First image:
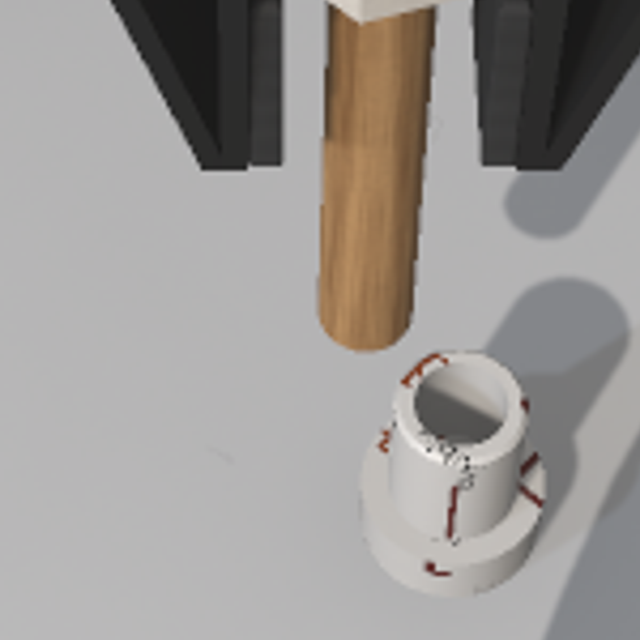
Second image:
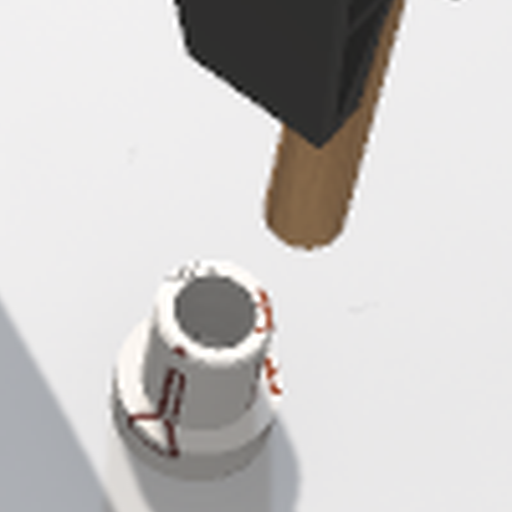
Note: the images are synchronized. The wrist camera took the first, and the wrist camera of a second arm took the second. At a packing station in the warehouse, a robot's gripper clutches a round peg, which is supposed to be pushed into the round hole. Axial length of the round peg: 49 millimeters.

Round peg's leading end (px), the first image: (365, 311)
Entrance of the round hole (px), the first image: (461, 404)
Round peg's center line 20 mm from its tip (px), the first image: (374, 144)
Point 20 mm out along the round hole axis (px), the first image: (478, 246)
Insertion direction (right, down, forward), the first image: [0.00, 0.63, 0.78]
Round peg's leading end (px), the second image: (304, 213)
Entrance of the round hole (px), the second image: (215, 311)
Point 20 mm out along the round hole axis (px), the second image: (247, 181)
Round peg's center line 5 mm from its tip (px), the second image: (313, 179)
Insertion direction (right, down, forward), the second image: [-0.06, 0.62, 0.78]
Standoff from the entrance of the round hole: 8.9 mm
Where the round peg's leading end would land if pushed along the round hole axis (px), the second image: (288, 269)
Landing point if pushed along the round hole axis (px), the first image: (361, 378)

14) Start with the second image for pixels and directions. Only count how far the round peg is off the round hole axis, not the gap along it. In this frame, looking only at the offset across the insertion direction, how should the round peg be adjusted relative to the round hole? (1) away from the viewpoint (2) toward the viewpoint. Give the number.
2

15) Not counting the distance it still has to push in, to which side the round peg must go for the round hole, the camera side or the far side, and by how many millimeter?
To the camera side, 5.6 mm.

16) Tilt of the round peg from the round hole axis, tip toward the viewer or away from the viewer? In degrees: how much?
0 deg

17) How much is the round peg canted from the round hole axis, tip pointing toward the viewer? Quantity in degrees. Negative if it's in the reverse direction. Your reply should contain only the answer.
0

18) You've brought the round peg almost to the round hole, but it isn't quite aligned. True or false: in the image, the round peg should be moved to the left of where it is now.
True
